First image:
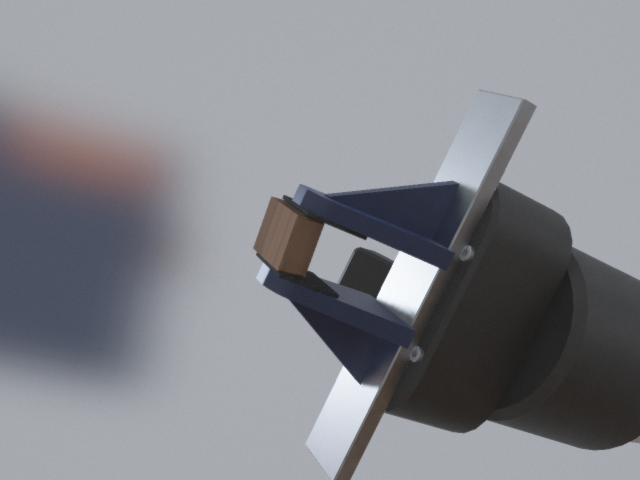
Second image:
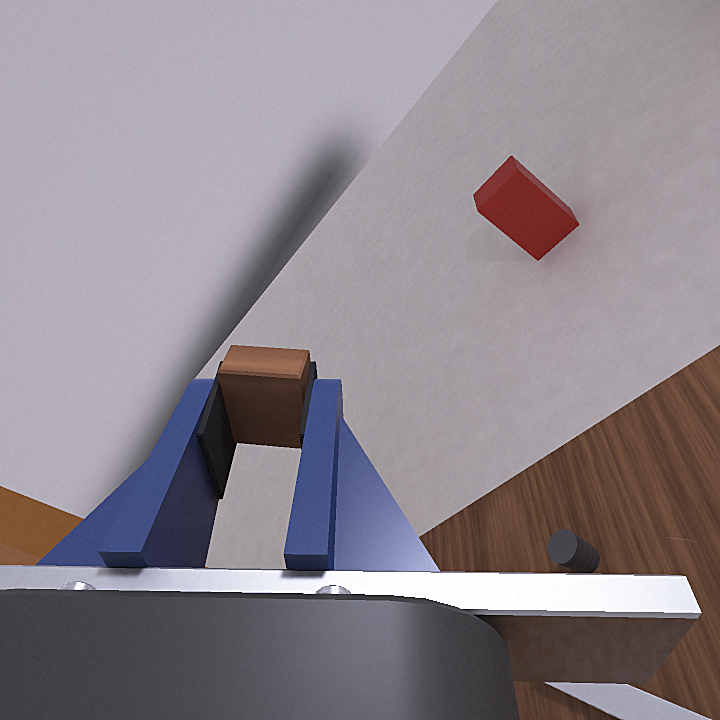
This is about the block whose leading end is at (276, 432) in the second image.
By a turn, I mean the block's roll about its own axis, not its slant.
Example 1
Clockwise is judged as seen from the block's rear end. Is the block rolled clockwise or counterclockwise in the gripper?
clockwise

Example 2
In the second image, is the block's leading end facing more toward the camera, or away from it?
away

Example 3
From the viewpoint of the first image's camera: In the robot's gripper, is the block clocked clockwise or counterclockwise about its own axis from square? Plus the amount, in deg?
6 degrees counterclockwise

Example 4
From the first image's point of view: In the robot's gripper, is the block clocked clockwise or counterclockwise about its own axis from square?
counterclockwise
